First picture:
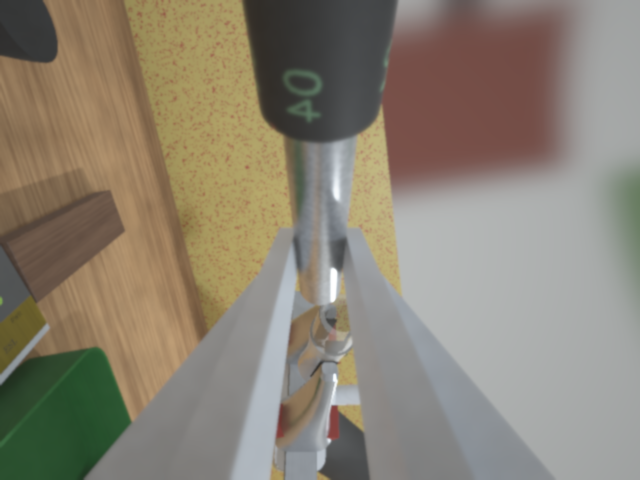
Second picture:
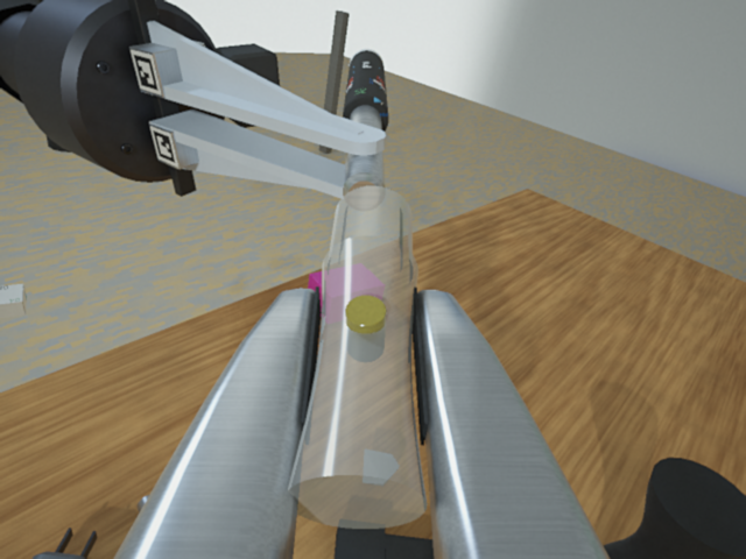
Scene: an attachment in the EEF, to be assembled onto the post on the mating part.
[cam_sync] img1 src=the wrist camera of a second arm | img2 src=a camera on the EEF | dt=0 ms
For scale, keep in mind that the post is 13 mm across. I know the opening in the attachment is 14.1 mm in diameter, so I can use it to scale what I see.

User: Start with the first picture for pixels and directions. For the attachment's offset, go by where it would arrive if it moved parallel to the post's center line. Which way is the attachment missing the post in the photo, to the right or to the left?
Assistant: It's missing it to the right.

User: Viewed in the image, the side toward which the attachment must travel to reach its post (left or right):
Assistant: Left

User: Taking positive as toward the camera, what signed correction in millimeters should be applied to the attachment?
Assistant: +3.4 mm

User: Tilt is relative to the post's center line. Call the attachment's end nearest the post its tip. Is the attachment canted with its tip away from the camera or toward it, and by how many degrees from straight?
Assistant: Tip away from the camera, 3.2°

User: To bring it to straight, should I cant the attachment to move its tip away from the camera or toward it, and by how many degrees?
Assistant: Tip toward the camera, 3.2°

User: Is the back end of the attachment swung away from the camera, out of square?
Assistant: No

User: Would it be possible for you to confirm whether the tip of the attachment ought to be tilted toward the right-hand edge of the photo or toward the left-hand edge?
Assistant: It ought to be tilted toward the left-hand edge.
